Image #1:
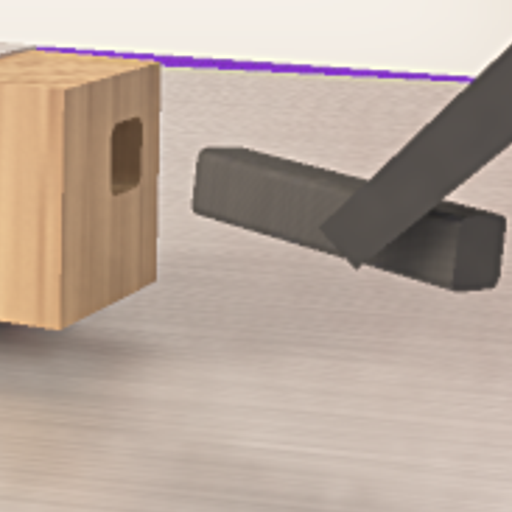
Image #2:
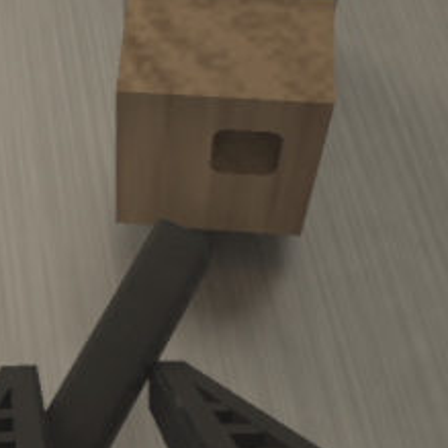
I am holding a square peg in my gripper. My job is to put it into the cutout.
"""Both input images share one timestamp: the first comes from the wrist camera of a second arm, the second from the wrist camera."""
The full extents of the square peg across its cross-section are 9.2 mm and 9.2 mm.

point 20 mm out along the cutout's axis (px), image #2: (240, 262)

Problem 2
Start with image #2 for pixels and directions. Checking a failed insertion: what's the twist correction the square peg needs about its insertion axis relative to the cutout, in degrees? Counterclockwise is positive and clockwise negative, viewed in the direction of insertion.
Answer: 4.5°

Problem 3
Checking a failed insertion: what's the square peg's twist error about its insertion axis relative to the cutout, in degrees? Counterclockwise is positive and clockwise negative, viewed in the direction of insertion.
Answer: -4.5°
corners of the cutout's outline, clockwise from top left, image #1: (111, 125), (142, 114), (141, 185), (109, 198)
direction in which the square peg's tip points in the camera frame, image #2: [0.49, -0.78, 0.38]

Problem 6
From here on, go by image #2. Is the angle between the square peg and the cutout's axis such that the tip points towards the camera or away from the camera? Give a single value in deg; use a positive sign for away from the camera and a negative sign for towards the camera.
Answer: -1.2

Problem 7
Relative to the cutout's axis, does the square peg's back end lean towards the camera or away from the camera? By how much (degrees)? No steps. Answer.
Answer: 1.2° away
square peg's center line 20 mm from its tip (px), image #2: (121, 354)
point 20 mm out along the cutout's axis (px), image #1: (258, 170)
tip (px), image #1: (218, 180)
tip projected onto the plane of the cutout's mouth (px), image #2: (190, 150)
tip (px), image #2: (183, 244)
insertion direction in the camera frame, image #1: [-0.87, -0.06, 0.48]
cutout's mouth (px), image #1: (126, 155)
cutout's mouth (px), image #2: (245, 153)
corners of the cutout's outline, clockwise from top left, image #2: (214, 128), (284, 132), (275, 176), (208, 172)

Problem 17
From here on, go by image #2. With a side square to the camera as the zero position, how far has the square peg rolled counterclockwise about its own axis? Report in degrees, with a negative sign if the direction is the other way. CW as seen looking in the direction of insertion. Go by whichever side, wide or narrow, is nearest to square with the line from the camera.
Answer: 8.3
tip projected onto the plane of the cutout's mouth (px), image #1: (100, 166)
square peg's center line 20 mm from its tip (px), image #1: (330, 211)
